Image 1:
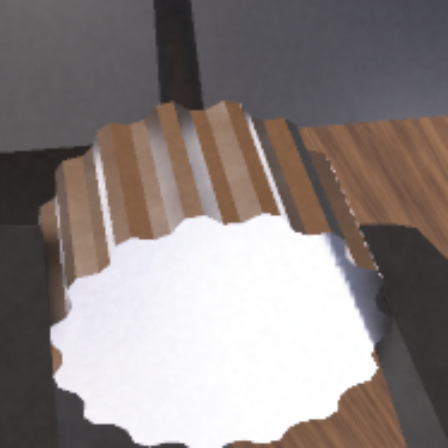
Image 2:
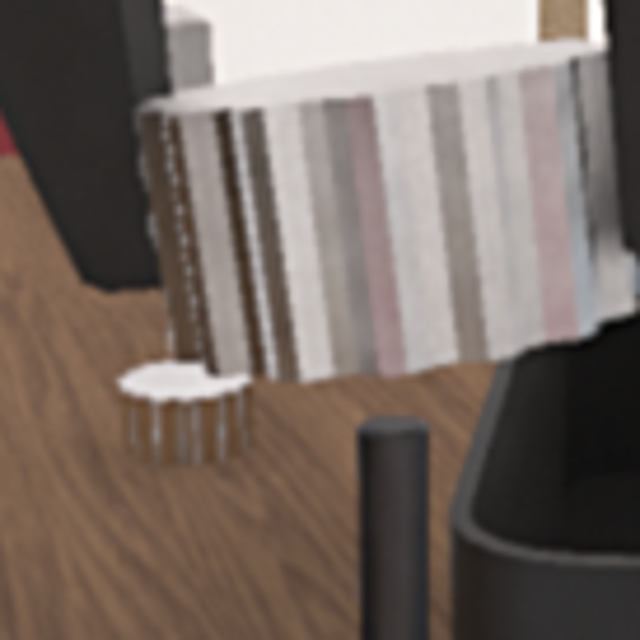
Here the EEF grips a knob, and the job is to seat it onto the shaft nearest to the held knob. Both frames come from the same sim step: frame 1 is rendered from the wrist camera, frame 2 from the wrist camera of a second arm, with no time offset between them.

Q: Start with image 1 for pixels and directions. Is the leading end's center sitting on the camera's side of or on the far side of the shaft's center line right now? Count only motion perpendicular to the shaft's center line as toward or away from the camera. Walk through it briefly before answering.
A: Image 1: leading end at (187, 220), shaft at (186, 156)
Image 2: leading end at (404, 321), shaft at (392, 423)
Let g be the gap along the axis, d the offset away from image 1's camera, and s the offset to the right in image 1
s ≈ -0.5 mm
In image 1 it looks 7.3 mm out along the axis: 0.65 g + 0.76 d = 7.3
In image 2 it looks 7.4 mm out along the axis: 0.97 g + 0.25 d + 0.03 s = 7.4
Solving: g = 6.6 mm, d = 3.9 mm
Answer: far side
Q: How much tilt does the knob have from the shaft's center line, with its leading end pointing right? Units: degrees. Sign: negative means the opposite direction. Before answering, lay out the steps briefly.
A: Leading end at (187, 220)
10 mm back along its center line: (204, 285)
If it were straight, that would be at (193, 286)
The difference has a component of 10.5 px right
At about 9.57 px/mm, that's 10.5 / 9.57 = 1.1 mm
Its tail end leans asin(1.1 / 10) = 6° that way, so its leading end points left
Answer: -6
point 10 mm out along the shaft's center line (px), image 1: (192, 215)
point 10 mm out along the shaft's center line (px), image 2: (390, 285)
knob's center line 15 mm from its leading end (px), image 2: (378, 114)
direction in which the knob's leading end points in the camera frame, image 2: [0.13, 0.95, 0.27]
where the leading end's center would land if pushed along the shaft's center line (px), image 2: (405, 409)
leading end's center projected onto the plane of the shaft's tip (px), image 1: (184, 181)
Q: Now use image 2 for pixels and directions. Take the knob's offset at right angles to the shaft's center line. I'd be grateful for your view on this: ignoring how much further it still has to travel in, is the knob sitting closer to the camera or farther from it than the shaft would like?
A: farther
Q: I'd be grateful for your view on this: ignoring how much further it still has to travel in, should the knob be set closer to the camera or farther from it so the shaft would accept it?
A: closer
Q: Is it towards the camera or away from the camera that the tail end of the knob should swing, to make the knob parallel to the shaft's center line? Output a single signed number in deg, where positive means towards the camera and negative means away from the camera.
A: 0
